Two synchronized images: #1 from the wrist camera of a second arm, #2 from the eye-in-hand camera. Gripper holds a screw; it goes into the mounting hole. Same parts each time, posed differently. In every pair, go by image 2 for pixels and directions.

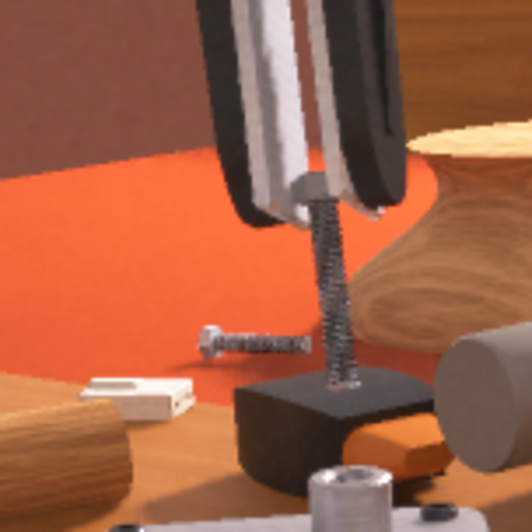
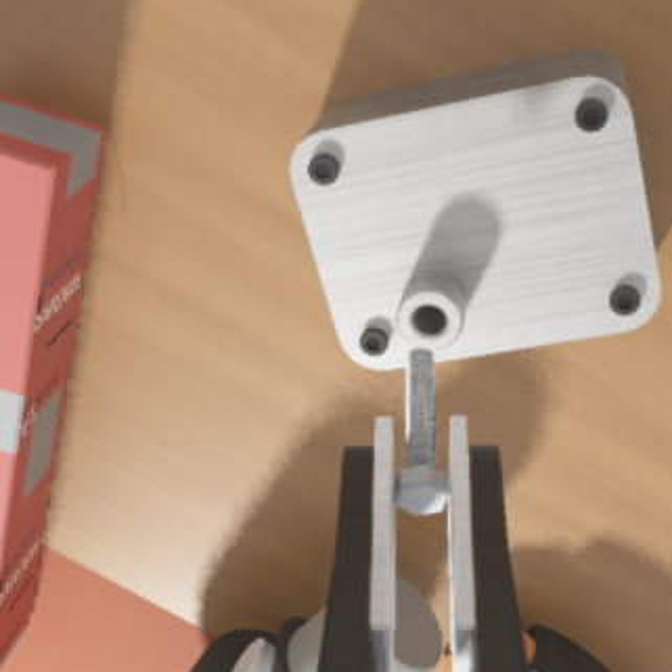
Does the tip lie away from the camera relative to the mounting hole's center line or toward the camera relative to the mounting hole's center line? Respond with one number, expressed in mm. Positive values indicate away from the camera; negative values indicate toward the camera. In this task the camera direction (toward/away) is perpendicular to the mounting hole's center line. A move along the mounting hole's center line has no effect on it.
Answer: +0.2
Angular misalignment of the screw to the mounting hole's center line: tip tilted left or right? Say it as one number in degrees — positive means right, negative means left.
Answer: -11
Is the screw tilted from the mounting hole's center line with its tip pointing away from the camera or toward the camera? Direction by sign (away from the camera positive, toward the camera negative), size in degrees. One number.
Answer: -15
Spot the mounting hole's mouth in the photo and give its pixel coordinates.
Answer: [429, 321]
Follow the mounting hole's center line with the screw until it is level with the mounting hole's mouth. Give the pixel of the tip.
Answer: [429, 322]

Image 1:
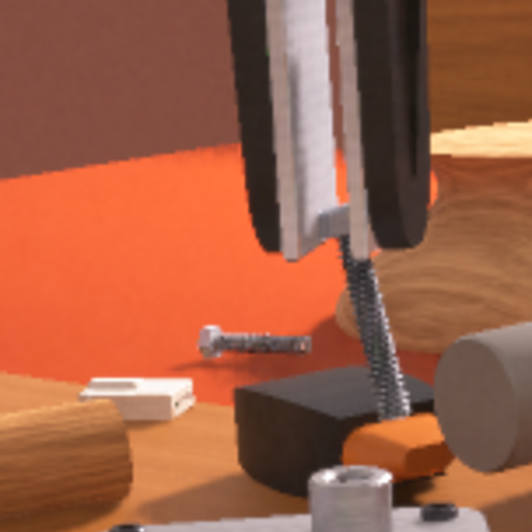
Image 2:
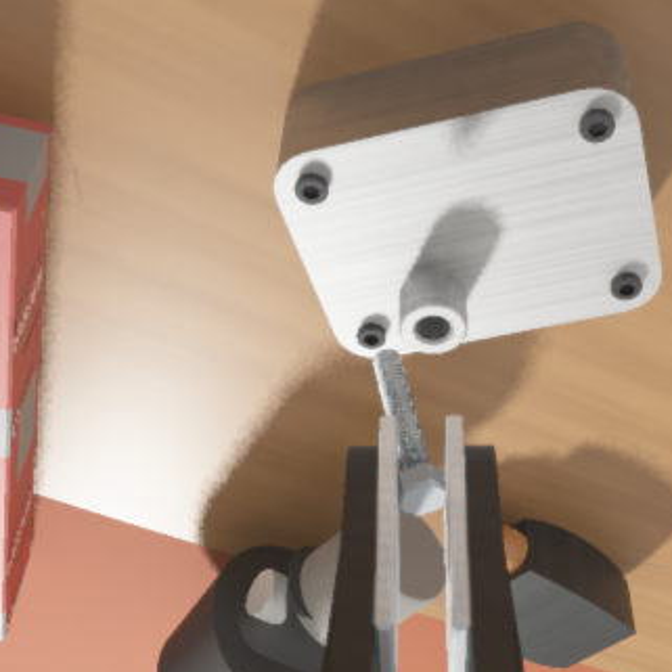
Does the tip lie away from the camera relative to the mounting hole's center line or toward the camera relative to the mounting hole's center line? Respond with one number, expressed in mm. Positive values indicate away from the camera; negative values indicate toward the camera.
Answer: -1.9
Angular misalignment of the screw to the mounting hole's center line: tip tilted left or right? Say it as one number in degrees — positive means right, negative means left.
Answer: -11
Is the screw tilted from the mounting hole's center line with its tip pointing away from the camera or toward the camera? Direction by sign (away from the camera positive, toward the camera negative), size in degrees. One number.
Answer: 0
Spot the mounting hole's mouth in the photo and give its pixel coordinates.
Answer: [433, 330]
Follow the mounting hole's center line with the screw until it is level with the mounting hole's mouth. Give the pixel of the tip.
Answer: [387, 320]

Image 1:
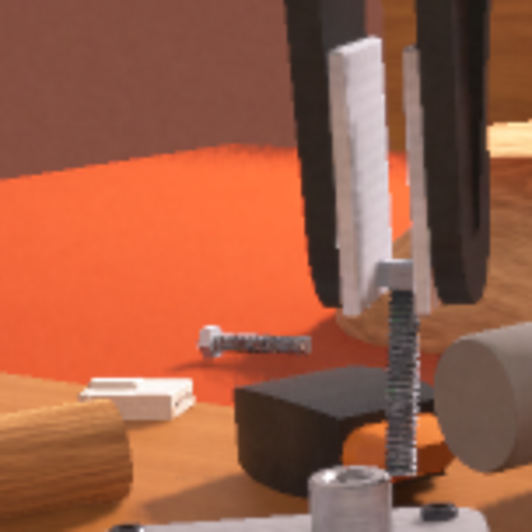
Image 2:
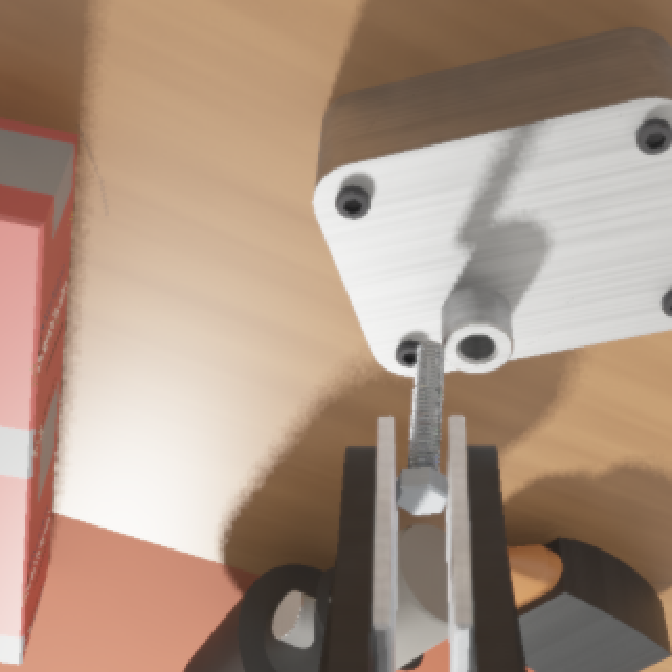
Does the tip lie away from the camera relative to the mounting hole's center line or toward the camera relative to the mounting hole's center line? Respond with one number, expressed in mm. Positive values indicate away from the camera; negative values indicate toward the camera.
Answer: -0.7
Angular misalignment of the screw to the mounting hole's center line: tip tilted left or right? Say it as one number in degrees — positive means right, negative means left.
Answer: +4
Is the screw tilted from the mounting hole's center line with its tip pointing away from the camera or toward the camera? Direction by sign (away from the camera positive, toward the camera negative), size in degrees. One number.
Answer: -4
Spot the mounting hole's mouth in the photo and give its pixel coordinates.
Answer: [477, 349]
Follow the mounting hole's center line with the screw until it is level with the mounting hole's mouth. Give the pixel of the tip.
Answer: [431, 347]

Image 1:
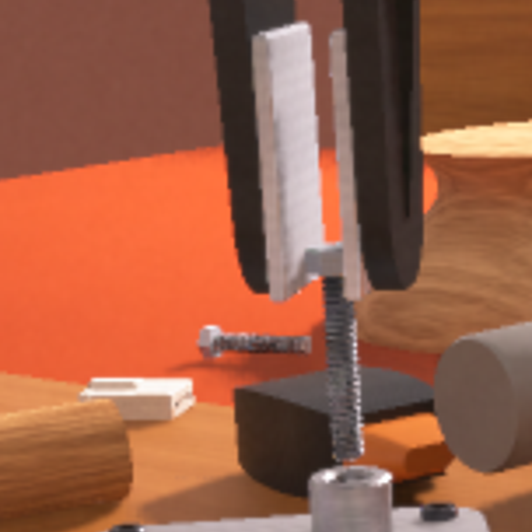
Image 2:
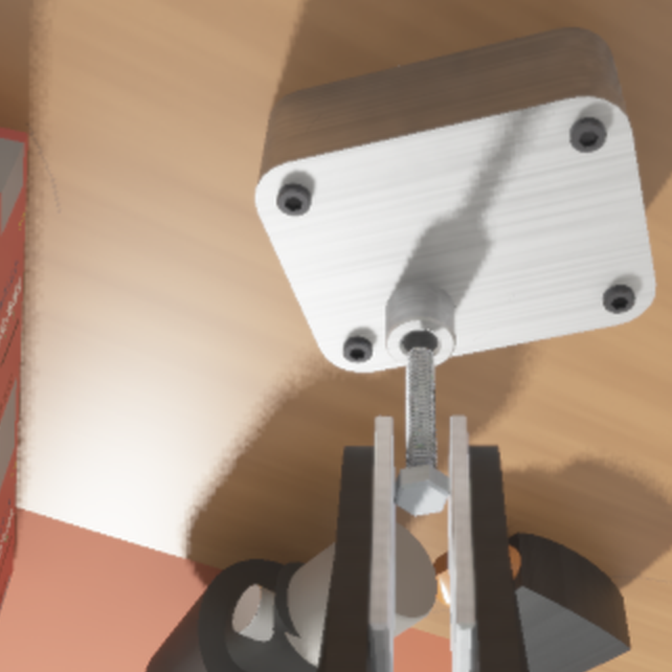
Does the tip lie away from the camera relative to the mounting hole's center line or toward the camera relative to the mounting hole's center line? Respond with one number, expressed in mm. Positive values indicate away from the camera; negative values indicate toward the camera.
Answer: 0.0
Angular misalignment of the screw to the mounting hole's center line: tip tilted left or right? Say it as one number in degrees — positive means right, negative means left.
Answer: 0
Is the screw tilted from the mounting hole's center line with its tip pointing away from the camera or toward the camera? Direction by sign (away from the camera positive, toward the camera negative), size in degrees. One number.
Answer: 0
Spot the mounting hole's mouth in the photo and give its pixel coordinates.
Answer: [420, 344]
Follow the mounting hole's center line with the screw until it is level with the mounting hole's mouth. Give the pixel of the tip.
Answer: [420, 344]

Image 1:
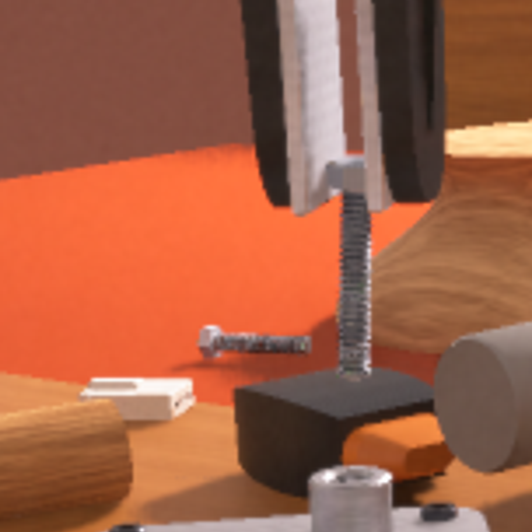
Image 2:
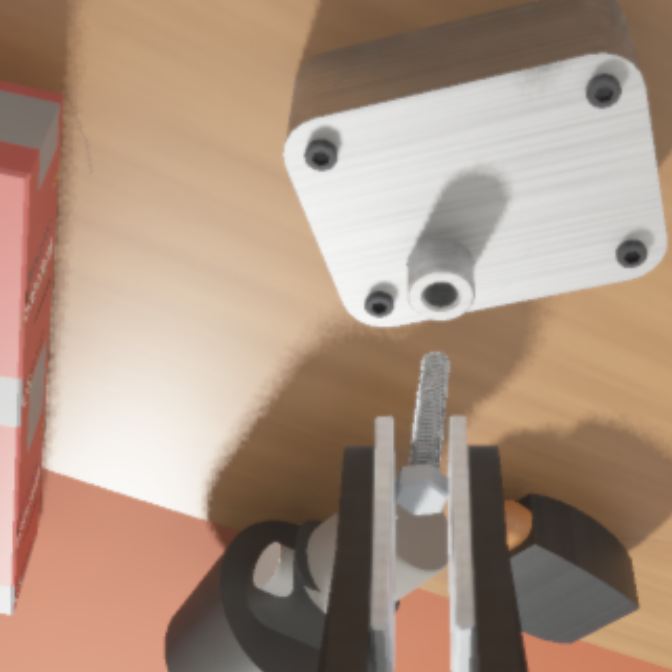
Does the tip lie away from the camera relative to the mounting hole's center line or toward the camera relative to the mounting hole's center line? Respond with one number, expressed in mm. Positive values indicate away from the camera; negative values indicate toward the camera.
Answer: +1.3
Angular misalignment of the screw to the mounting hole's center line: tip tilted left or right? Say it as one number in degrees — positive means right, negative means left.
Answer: +5
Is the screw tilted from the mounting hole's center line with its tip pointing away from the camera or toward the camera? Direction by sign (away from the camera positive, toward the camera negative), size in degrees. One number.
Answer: +2
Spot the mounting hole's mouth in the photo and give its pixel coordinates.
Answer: [441, 296]
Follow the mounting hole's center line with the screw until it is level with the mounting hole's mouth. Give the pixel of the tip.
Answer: [434, 303]

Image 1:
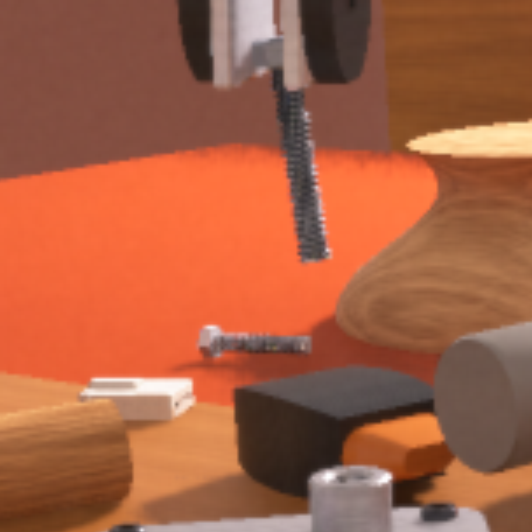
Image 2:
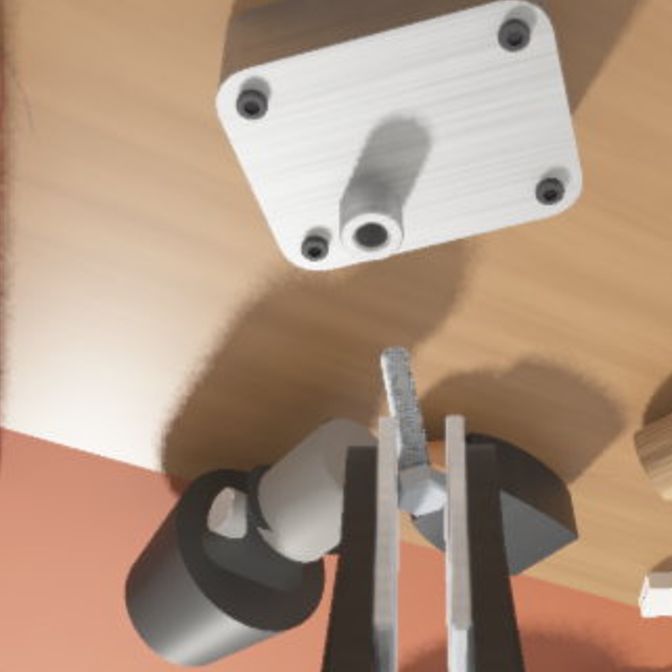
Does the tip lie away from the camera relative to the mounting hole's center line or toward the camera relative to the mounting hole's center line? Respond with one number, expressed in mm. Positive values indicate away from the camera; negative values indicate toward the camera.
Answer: 0.0
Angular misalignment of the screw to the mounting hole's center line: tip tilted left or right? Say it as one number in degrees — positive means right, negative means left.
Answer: -6
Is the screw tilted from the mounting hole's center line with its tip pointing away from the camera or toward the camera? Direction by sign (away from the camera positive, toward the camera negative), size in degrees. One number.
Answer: 0
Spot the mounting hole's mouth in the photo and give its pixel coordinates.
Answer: [371, 237]
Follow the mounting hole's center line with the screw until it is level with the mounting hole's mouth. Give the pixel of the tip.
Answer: [387, 236]
